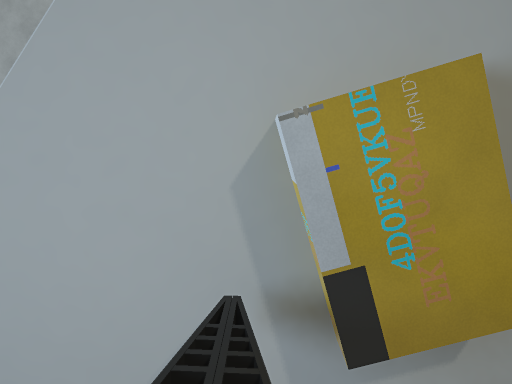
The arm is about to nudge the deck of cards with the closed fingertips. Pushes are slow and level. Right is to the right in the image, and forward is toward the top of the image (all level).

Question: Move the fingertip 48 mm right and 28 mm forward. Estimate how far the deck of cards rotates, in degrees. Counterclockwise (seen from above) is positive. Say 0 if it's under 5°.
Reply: 0
